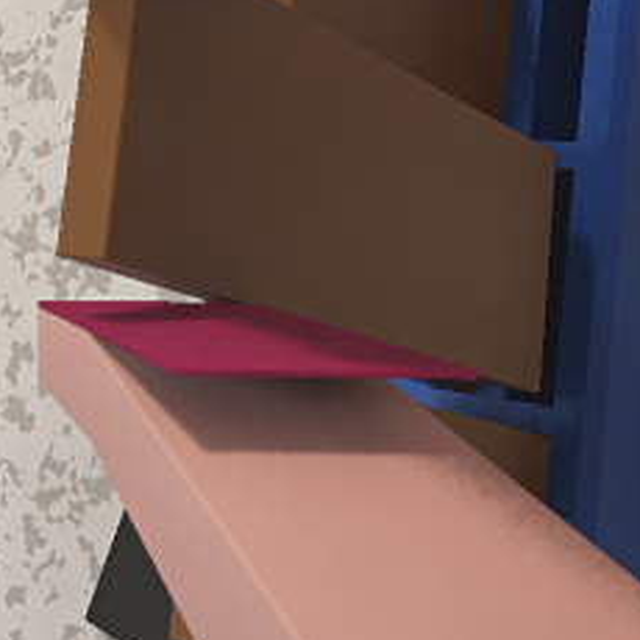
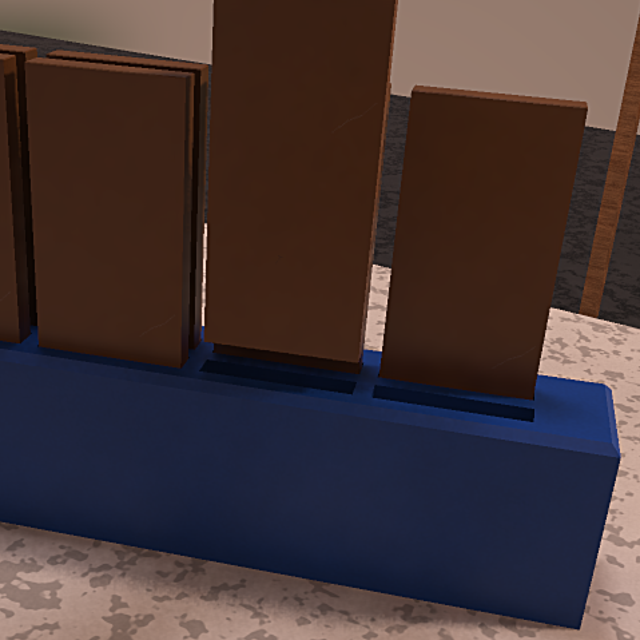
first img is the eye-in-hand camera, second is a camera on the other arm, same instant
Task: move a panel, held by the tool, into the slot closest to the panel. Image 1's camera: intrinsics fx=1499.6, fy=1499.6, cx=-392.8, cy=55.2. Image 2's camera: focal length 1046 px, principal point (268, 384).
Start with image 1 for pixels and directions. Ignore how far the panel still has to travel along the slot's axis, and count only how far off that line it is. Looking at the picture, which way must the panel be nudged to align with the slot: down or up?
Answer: Down

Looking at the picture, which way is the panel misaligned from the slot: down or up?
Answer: Up

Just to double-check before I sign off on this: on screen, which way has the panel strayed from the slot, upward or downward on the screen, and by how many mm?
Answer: Upward, 1.0 mm
